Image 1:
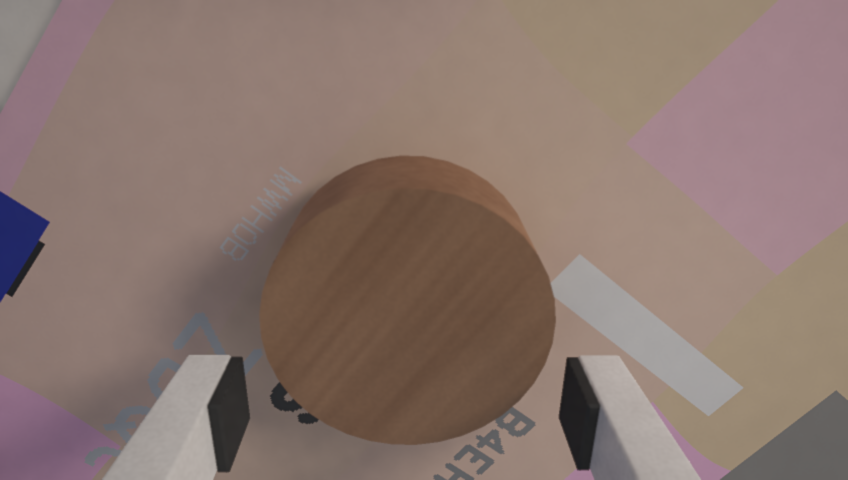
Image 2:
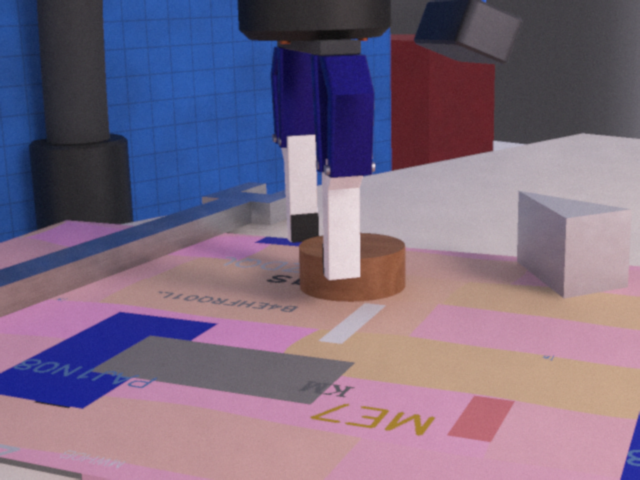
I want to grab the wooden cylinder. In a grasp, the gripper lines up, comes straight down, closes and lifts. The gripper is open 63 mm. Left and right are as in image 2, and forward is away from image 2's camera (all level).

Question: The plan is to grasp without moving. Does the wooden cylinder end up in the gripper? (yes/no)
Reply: yes
